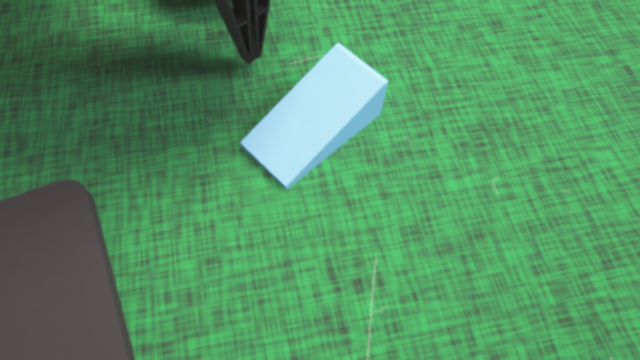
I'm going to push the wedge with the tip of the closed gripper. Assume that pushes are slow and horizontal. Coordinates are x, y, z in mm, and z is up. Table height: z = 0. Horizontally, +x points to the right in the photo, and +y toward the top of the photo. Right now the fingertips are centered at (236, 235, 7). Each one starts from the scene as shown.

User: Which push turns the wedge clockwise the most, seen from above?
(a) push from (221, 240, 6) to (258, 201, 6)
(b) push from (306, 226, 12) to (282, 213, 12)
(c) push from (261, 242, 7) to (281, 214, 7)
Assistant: (c)

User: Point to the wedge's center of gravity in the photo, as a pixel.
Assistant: (325, 110)
